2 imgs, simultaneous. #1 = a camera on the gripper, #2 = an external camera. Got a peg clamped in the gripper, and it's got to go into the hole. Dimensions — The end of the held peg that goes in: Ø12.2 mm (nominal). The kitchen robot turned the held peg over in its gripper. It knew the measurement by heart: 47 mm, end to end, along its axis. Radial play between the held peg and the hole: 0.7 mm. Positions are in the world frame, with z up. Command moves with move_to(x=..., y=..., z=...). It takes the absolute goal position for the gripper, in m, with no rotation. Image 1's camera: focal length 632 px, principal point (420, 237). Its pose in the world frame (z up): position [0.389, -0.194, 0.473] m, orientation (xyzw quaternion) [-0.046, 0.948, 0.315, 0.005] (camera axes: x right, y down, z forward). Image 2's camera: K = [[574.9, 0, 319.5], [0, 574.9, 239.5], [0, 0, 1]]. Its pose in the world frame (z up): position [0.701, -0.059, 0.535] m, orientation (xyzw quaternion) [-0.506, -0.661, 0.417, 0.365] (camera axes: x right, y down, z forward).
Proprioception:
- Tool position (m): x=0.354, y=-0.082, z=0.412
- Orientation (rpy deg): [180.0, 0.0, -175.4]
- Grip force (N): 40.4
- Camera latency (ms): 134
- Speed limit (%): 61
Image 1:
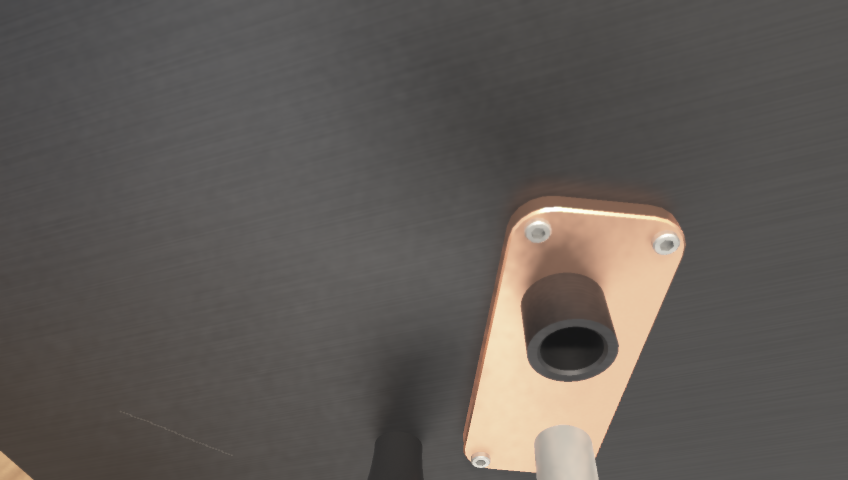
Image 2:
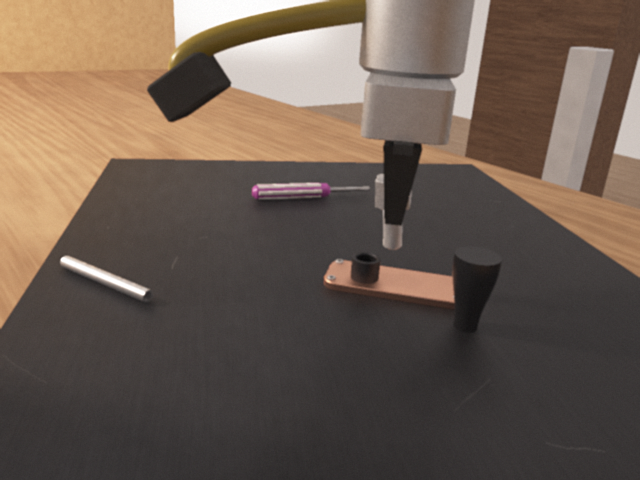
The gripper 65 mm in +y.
move_to(x=0.354, y=-0.017, z=0.412)
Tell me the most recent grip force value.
40.4 N
